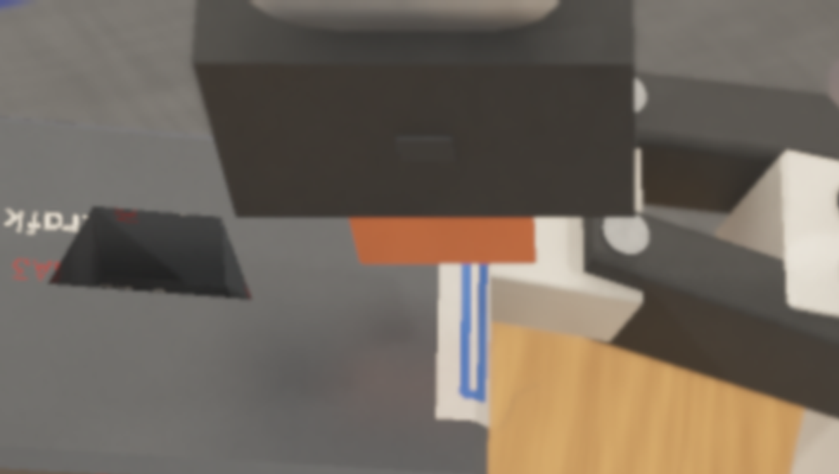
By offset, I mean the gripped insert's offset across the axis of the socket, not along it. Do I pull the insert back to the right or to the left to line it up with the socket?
left

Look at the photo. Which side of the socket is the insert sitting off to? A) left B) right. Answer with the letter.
B

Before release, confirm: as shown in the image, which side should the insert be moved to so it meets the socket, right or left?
Left

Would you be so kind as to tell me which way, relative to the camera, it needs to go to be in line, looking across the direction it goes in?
Away from the camera

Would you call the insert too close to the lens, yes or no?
Yes

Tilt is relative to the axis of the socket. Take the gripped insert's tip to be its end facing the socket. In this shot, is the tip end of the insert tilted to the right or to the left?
It's tilted to the right.

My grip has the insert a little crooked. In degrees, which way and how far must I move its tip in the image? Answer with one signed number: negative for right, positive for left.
10°

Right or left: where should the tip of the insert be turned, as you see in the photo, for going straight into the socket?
left
